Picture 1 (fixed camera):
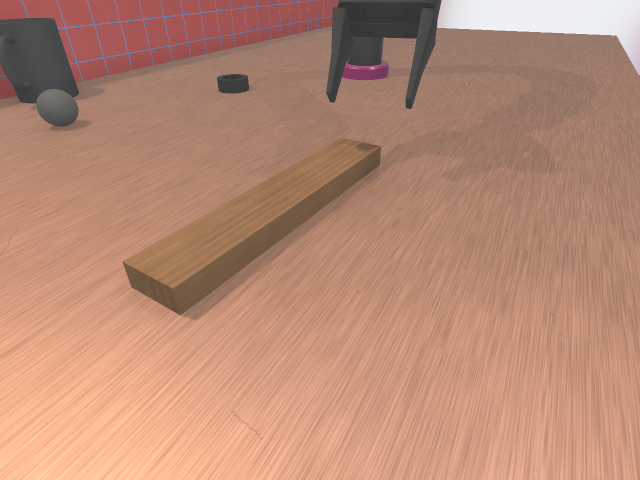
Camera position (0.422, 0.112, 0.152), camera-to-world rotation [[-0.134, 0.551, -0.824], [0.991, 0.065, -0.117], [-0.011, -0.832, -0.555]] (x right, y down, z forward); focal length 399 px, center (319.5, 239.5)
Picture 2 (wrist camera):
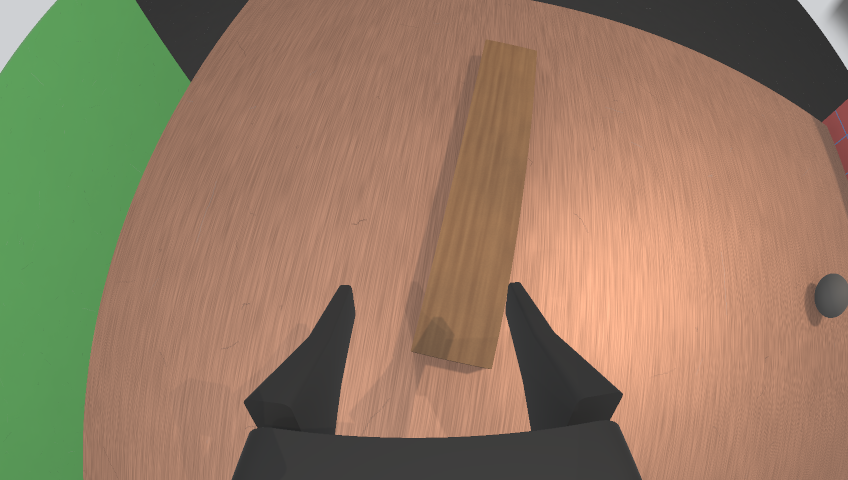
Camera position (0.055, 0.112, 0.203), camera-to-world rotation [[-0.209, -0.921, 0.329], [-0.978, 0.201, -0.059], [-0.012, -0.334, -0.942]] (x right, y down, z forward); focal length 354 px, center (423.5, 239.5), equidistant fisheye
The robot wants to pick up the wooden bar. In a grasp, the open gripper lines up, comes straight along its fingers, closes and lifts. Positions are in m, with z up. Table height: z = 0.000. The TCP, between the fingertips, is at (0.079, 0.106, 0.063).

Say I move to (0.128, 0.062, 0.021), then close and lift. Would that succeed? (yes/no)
yes

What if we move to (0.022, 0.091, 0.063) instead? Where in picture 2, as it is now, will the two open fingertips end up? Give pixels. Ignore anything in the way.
(419, 431) and (572, 419)

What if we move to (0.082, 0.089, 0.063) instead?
(391, 283) and (540, 279)

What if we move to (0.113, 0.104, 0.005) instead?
(367, 259) and (473, 258)

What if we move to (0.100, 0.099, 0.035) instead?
(371, 264) and (496, 262)

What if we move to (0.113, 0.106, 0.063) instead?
(342, 222) and (484, 220)

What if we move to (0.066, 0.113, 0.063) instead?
(340, 333) and (496, 331)

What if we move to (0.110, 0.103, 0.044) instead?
(356, 242) and (484, 240)

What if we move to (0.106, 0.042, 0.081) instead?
(493, 190) and (628, 193)
